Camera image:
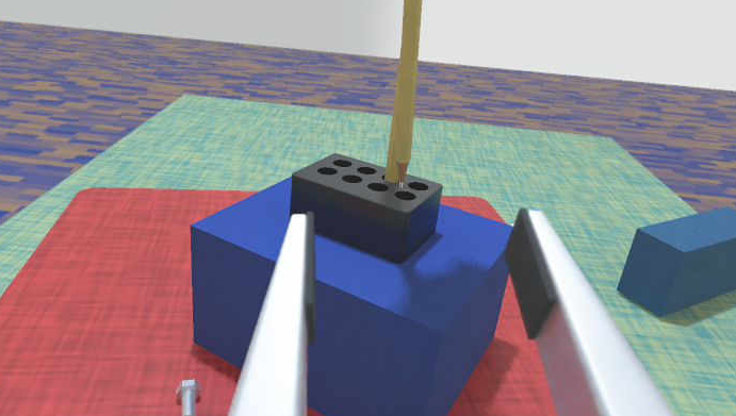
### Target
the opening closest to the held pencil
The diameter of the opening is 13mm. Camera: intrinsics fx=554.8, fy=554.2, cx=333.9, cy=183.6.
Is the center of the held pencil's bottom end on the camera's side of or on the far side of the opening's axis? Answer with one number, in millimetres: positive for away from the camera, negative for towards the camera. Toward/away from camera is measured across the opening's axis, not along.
0
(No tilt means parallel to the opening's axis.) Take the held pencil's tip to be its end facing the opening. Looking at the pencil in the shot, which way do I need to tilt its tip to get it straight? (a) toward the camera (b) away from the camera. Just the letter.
a
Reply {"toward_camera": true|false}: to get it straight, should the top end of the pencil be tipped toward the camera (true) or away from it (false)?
{"toward_camera": false}
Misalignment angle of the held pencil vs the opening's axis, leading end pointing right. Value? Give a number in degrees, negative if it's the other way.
3.5
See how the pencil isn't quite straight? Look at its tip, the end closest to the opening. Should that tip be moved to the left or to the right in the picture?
Left
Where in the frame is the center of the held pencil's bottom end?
[401, 188]
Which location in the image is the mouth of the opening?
[405, 195]
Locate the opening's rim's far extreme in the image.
[405, 191]
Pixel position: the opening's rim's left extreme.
[394, 194]
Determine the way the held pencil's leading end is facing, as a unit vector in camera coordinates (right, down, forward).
[0.01, 0.85, 0.53]
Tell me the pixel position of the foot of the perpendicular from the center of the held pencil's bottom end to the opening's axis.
[406, 189]
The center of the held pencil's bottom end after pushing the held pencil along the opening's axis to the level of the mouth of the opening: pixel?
[400, 194]
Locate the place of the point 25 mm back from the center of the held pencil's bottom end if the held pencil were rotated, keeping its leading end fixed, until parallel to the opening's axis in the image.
[406, 148]
